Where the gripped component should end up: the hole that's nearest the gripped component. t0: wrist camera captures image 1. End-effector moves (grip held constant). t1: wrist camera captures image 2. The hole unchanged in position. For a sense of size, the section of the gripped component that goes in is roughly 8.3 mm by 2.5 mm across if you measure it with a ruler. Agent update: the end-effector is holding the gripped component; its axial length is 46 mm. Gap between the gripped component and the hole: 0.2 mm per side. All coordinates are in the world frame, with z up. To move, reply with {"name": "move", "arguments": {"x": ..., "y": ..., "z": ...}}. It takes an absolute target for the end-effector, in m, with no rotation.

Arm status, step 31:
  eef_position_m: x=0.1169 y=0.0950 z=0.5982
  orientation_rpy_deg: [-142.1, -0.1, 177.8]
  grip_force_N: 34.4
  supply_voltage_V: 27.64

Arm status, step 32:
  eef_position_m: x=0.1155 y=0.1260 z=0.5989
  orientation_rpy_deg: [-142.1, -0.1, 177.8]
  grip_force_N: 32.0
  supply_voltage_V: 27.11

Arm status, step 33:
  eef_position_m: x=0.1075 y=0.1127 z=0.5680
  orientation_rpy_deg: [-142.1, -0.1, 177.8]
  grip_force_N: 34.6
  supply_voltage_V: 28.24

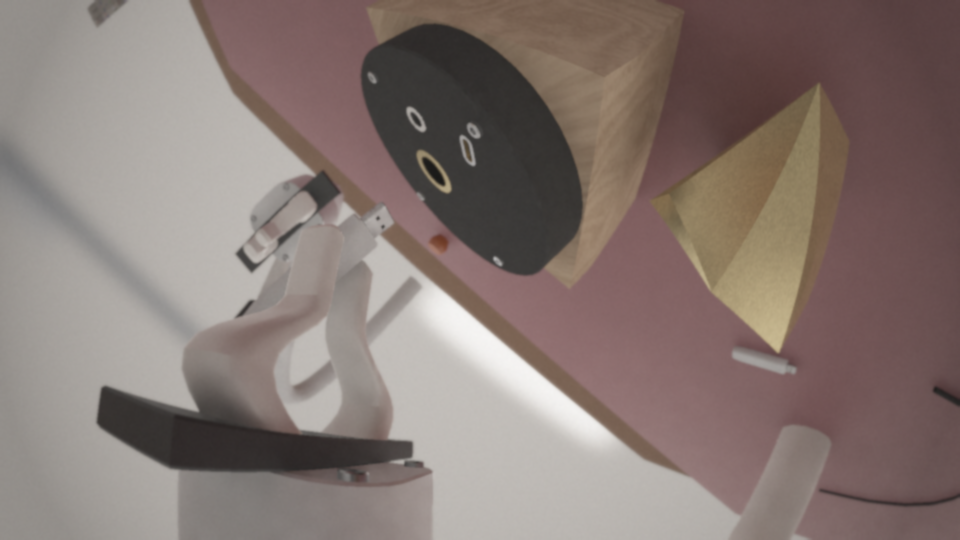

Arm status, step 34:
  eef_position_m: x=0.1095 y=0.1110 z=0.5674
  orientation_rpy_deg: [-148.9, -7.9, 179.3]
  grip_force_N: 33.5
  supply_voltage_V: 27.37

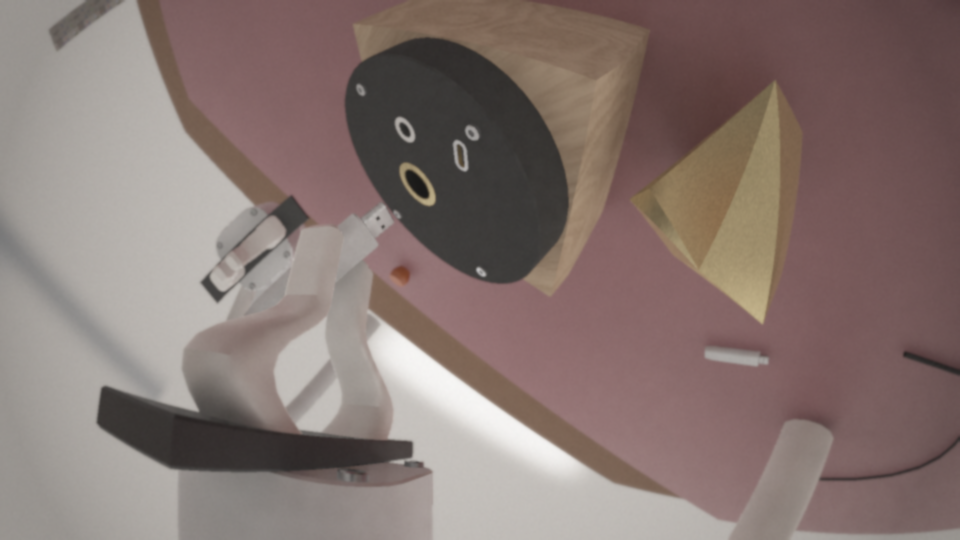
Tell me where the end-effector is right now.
x=0.1095 y=0.1110 z=0.5674

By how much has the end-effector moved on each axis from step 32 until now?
x=-0.0060 y=-0.0150 z=-0.0315

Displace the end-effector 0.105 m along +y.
{"name": "move", "arguments": {"x": 0.1095, "y": 0.2160, "z": 0.5674}}
